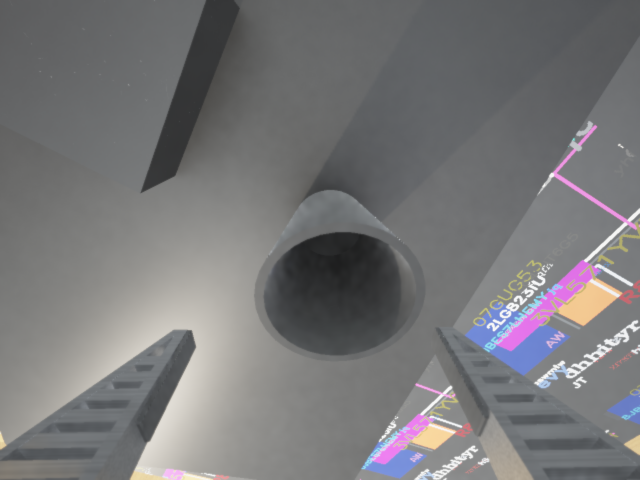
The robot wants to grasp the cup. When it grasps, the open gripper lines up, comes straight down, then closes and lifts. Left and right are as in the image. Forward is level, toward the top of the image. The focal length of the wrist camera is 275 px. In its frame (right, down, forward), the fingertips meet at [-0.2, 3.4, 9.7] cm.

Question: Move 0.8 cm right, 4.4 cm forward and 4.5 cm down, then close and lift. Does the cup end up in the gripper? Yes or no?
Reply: No
